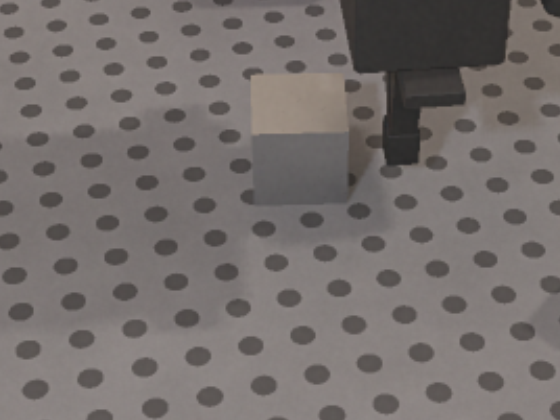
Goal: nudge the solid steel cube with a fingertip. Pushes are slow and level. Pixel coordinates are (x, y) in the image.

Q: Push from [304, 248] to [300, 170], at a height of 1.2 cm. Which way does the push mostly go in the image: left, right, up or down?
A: up

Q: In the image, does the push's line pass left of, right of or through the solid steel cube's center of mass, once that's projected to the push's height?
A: Through it

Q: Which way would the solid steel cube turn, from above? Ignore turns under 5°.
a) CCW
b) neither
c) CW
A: b
